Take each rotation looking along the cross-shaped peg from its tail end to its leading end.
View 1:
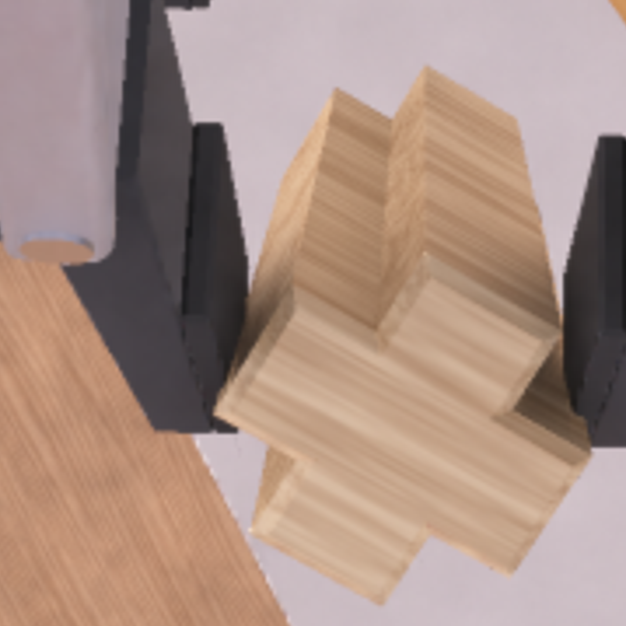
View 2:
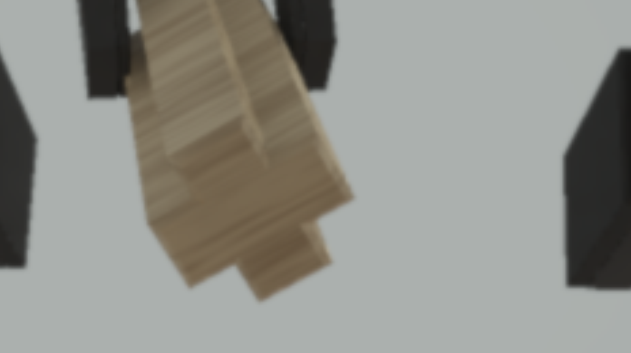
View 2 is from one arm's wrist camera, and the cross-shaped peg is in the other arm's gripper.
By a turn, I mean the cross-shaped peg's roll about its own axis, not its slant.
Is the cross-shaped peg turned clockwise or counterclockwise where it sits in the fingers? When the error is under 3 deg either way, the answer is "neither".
Clockwise
